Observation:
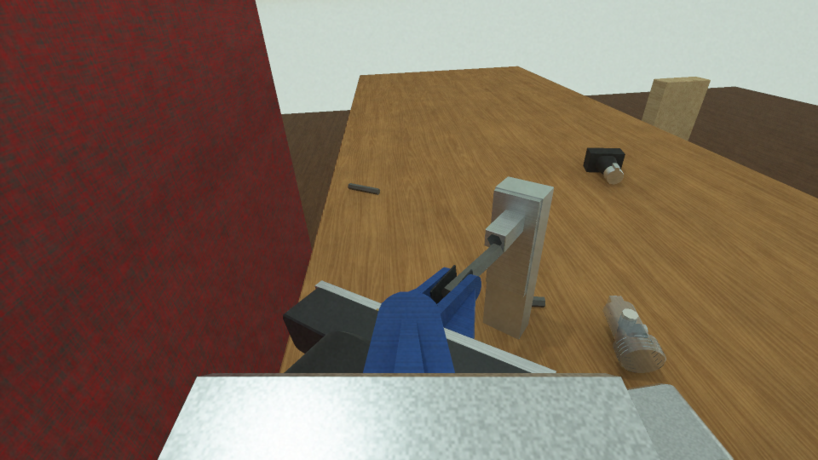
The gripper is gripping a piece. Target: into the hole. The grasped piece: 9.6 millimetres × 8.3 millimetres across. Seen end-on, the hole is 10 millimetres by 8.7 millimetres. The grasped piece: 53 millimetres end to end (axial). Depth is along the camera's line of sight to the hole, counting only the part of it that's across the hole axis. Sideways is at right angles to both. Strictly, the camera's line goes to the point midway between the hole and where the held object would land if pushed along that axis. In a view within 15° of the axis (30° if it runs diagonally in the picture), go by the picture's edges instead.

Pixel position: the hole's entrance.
(494, 241)

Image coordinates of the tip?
(496, 250)

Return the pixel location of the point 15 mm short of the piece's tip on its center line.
(484, 261)

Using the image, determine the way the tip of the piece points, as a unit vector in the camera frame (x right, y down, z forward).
[0.65, -0.43, 0.63]

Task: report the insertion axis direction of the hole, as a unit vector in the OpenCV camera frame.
[0.60, -0.45, 0.66]

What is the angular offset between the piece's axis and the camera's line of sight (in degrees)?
42

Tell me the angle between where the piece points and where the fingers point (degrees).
5

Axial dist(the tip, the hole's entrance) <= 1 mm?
Yes

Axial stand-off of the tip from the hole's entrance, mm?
0 mm

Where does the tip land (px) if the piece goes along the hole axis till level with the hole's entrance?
(496, 249)

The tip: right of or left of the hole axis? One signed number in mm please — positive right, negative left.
5

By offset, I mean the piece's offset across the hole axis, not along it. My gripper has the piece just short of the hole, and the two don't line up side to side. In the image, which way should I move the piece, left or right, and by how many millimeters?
Left, 5 mm

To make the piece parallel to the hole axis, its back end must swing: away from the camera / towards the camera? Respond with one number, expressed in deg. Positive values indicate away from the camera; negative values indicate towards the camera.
-2

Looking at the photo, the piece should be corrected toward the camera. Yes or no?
Yes

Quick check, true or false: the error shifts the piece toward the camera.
False
